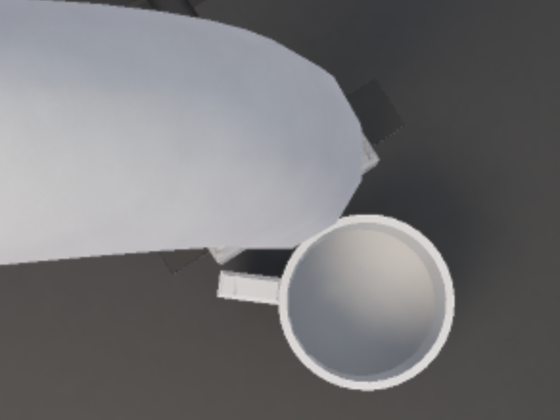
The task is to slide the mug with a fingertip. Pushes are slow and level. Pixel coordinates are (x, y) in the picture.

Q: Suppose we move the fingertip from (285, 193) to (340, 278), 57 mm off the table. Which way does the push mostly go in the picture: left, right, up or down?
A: down

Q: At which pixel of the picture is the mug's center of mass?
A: (350, 300)

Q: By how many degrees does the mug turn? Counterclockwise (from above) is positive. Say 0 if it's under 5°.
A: 0
